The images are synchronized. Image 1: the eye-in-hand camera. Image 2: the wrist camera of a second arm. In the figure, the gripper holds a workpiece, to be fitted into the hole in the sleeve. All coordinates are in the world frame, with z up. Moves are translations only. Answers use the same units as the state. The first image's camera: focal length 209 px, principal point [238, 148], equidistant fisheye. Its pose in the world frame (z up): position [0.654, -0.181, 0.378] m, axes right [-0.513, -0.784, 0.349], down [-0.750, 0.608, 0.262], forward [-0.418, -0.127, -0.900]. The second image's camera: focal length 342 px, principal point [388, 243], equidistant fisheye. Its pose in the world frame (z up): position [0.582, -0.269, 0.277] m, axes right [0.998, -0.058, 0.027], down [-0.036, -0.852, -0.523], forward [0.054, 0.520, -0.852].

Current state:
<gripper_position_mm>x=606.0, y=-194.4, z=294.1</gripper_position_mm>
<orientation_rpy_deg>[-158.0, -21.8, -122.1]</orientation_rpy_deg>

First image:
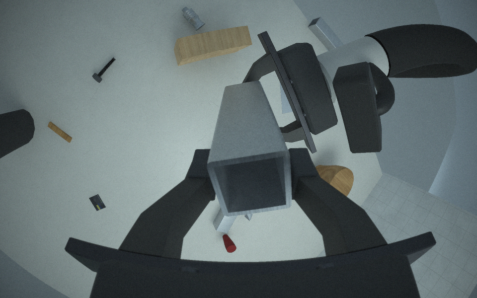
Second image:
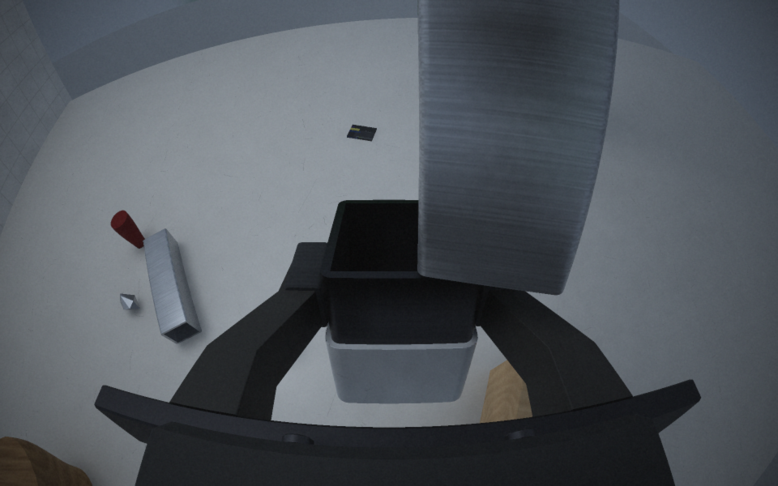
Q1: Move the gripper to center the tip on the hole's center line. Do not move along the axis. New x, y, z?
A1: x=586.0, y=-185.4, z=289.9
